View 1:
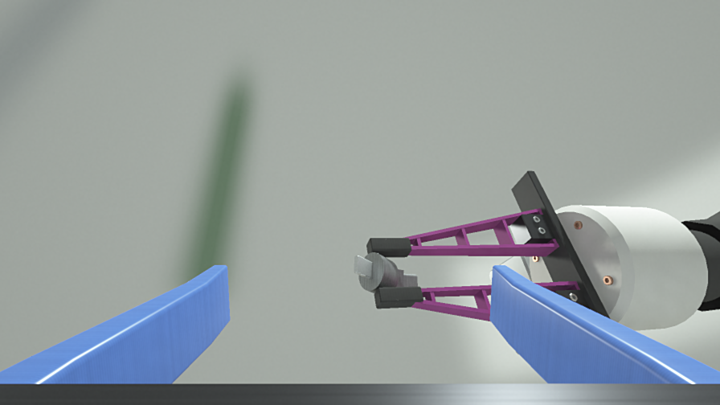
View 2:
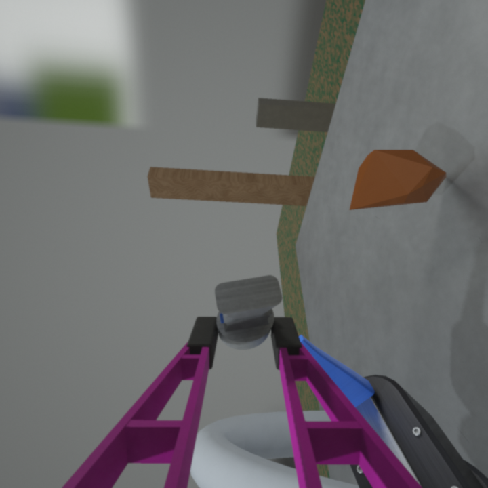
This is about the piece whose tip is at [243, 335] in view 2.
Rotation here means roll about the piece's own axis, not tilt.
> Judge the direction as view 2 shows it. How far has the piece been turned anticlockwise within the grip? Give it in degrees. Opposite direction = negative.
11

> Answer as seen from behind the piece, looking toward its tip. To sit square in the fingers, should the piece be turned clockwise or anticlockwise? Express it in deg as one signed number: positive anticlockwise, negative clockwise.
-11

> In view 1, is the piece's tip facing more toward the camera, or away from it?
toward

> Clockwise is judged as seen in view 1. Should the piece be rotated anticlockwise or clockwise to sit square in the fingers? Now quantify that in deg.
11 deg anticlockwise
